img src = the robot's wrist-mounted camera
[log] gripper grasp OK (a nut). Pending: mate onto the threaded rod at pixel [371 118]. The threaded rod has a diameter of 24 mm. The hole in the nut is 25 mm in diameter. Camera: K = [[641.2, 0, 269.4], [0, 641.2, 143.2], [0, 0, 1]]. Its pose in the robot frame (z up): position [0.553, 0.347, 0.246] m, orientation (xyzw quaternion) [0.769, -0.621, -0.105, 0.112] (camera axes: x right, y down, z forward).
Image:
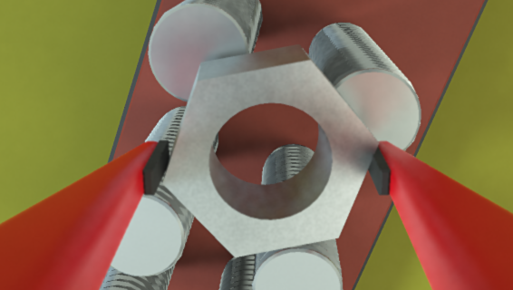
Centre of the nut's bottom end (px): (265, 134)
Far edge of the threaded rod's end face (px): (378, 161)
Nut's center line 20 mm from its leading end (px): (270, 162)
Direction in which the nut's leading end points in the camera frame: [-0.07, -0.30, 0.95]
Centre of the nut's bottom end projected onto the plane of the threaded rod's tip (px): (265, 131)
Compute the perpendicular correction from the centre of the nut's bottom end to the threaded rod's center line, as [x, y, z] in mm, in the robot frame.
[8.5, -23.5, 0.0]
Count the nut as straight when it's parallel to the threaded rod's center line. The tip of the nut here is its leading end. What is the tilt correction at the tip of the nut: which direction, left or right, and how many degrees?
Right, 5°
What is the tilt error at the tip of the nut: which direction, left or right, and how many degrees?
Left, 5°
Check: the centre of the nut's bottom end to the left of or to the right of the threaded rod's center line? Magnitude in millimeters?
Left, 24.9 mm
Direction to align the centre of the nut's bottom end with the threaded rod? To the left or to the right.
Right
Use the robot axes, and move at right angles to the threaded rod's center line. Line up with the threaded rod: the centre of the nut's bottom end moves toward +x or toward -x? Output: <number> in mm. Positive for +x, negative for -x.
8.5
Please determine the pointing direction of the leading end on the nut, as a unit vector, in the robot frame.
[-0.02, 0.08, -1.00]
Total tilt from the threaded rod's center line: 5 deg
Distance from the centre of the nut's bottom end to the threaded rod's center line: 25.0 mm
